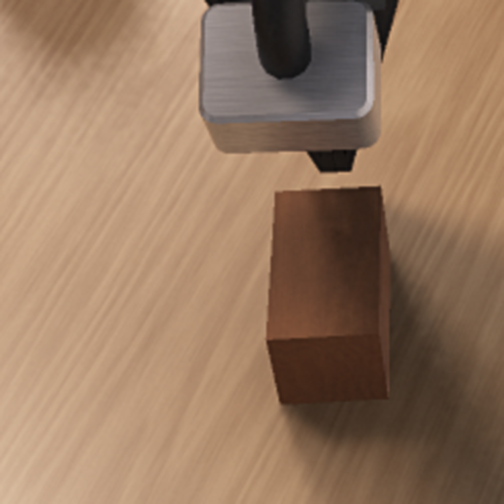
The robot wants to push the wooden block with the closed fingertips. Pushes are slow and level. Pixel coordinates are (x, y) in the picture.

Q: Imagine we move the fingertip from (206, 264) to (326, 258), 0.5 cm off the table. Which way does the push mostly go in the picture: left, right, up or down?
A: right

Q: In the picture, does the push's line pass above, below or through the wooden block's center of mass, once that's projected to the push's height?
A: Above it

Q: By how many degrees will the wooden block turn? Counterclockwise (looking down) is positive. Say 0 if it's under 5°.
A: -35
